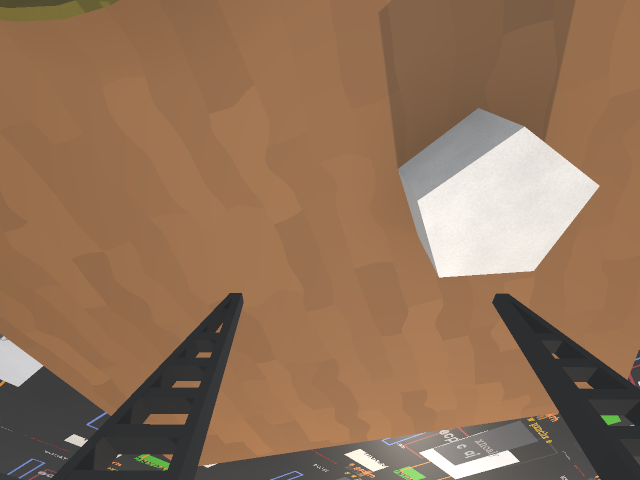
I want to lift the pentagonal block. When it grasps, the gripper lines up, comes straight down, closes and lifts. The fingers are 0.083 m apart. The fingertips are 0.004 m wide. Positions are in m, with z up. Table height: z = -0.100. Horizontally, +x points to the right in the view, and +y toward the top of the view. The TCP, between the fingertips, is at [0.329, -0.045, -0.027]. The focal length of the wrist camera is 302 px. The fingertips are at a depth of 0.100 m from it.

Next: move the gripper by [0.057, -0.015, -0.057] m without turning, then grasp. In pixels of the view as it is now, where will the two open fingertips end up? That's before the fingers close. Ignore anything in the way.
[381, 241] and [543, 242]

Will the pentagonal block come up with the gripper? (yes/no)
yes

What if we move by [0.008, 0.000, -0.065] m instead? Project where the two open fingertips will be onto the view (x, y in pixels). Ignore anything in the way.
[285, 208] and [447, 208]

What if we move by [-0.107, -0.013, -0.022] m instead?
[3, 283] and [201, 283]

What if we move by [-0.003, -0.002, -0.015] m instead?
[242, 273] and [464, 273]

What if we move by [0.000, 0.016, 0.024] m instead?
[210, 320] and [563, 321]

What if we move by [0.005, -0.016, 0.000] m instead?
[264, 330] and [495, 330]

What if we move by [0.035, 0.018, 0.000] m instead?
[352, 253] and [631, 253]

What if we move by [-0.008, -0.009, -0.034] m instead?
[244, 257] and [432, 258]

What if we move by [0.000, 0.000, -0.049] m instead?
[265, 223] and [443, 224]
